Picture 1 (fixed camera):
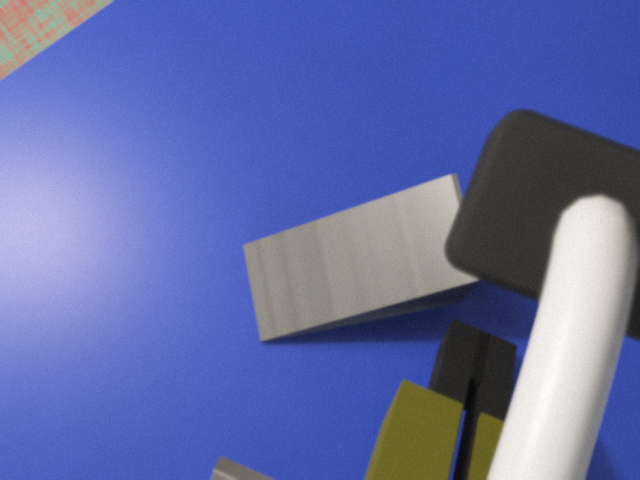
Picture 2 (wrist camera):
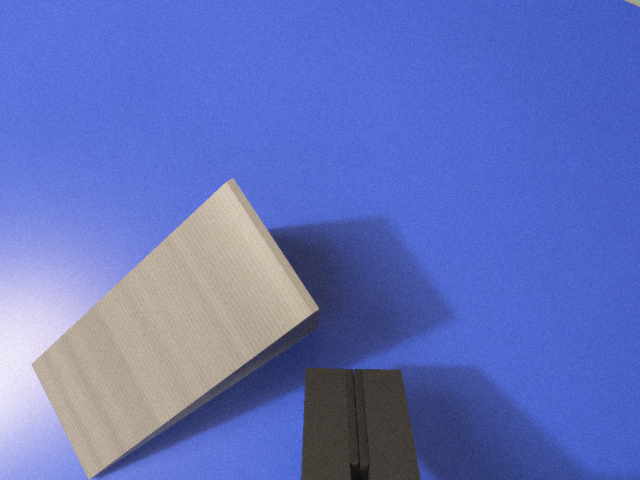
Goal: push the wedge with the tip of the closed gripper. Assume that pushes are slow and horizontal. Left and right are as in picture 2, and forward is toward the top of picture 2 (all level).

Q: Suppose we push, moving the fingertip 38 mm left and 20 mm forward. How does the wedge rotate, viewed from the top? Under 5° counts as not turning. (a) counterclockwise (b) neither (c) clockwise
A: a

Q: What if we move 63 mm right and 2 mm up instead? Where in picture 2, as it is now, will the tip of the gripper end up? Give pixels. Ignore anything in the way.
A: (588, 388)
